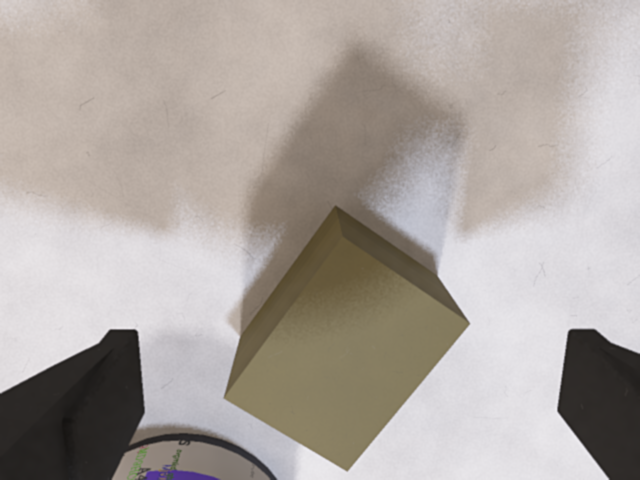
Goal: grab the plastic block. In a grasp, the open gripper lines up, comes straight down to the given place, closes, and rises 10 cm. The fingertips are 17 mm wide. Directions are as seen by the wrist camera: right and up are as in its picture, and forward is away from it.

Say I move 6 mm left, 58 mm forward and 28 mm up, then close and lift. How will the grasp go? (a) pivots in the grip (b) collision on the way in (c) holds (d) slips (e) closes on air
d

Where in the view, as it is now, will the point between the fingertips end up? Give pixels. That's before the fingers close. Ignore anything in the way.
(324, 239)

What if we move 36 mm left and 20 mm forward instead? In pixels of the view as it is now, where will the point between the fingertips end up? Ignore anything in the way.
(204, 352)

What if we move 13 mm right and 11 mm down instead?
(415, 422)

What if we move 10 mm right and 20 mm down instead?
(399, 464)

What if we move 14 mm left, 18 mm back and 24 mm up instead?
(282, 261)

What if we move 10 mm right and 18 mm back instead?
(416, 395)

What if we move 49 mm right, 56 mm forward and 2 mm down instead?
(499, 336)
